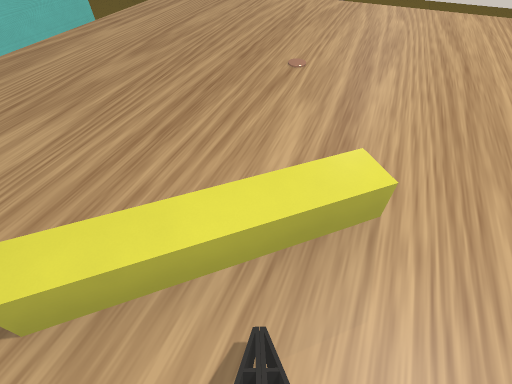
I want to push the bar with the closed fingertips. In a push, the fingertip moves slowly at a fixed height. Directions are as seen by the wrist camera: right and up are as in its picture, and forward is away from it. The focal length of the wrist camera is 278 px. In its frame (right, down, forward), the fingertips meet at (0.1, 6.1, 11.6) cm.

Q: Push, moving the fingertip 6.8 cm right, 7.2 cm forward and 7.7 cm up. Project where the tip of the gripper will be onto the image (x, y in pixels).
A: (359, 168)

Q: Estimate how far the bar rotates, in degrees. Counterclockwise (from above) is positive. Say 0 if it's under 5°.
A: 14
